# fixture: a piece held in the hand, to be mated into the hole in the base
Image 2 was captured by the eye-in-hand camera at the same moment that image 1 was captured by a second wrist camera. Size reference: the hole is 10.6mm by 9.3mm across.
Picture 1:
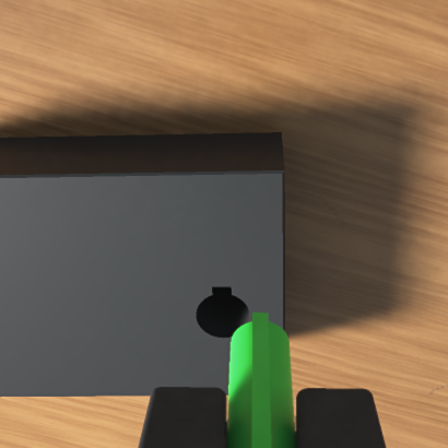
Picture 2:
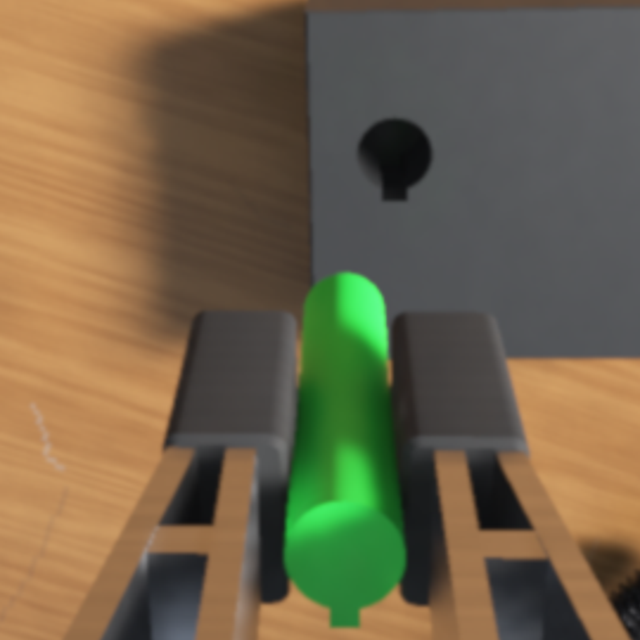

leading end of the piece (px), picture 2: (343, 310)
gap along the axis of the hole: 21.2 mm
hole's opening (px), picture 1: (222, 316)
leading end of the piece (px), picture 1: (260, 344)
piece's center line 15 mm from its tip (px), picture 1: (261, 422)
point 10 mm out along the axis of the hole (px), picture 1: (220, 353)
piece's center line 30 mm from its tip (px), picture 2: (344, 488)
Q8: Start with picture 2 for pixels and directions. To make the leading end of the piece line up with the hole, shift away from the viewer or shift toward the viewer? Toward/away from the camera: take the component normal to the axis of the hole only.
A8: toward
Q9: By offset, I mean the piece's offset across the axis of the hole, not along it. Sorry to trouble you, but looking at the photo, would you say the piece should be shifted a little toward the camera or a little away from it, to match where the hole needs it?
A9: toward
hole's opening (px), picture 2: (394, 154)
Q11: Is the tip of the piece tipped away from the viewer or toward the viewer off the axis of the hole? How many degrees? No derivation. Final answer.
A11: 0.0°
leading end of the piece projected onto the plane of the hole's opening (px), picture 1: (259, 263)
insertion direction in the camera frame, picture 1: [0.03, -0.43, 0.90]
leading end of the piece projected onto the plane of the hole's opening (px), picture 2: (343, 235)
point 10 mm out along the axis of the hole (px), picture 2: (399, 180)
